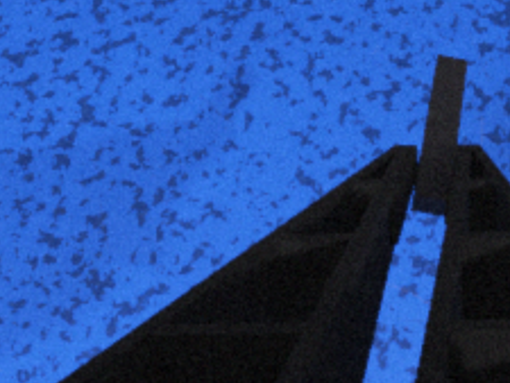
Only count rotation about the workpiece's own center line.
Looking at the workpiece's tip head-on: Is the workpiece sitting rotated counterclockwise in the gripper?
yes

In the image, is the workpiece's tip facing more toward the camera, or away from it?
away

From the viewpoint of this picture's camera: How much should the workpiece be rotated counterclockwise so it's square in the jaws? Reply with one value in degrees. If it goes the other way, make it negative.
13
